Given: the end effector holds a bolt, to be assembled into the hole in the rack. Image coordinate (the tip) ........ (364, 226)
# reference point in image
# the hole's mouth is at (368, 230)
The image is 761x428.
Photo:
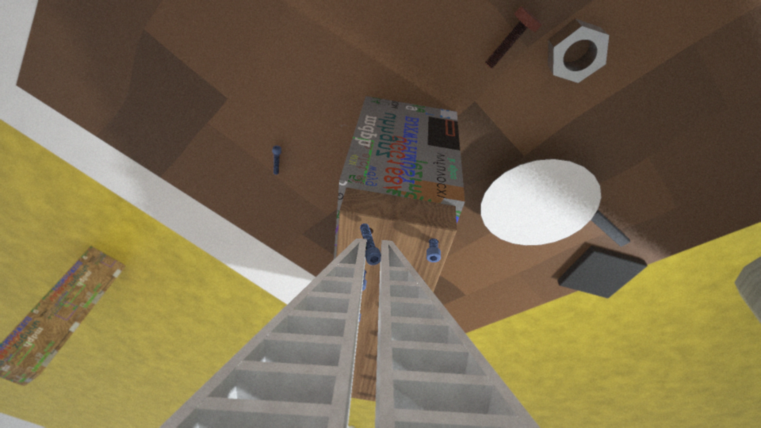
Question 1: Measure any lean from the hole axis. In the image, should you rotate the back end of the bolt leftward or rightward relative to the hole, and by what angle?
Leftward, 15.7°
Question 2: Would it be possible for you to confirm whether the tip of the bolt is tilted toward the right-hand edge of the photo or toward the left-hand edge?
It is tilted toward the left-hand edge.
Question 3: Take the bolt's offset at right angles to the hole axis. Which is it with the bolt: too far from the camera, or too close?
Too close to the camera, 4.4 mm.
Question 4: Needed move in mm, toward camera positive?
-4.4 mm
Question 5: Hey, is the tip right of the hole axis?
no
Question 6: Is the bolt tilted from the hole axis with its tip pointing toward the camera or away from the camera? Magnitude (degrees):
away, 13.8°
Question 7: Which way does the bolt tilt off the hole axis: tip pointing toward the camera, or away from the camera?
away
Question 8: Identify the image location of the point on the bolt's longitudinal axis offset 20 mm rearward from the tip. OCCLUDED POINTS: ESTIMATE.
(372, 254)
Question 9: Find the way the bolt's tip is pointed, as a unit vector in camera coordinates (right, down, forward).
[-0.20, -0.51, 0.84]
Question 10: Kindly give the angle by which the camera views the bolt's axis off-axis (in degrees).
34.4°
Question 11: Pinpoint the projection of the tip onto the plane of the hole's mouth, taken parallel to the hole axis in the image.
(365, 223)
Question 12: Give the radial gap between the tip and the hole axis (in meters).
0.0049 m
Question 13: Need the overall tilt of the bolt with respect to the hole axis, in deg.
20.8°
